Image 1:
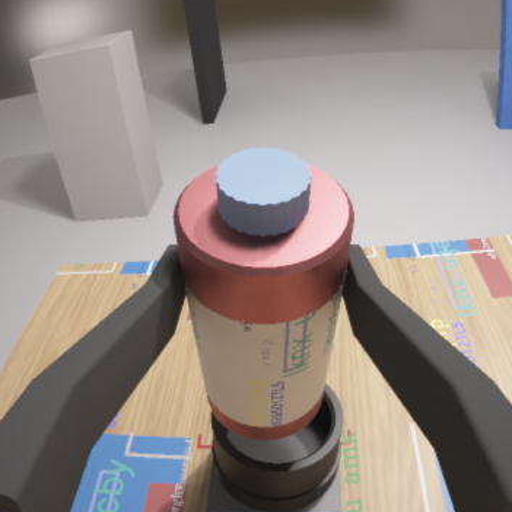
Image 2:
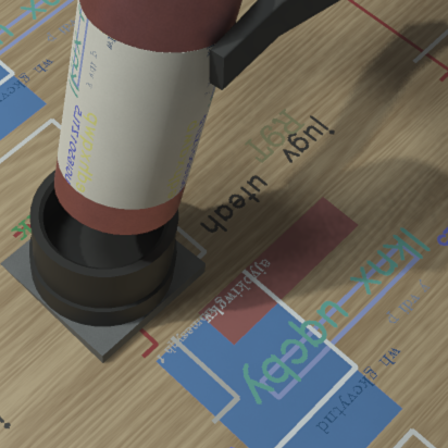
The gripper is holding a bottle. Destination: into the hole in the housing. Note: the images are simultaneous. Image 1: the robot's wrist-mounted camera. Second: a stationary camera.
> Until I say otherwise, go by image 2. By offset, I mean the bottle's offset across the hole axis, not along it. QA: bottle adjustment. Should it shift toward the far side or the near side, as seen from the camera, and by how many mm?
Far side, 3.2 mm

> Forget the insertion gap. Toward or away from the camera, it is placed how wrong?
Too much toward the camera

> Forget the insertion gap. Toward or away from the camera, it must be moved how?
Away from the camera

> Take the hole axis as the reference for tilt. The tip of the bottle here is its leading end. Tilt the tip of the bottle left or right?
Right

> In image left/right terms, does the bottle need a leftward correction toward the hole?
Yes

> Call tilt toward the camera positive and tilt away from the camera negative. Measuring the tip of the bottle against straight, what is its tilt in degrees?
+8.3°

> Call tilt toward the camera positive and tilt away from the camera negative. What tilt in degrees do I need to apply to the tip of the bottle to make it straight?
-8.3°
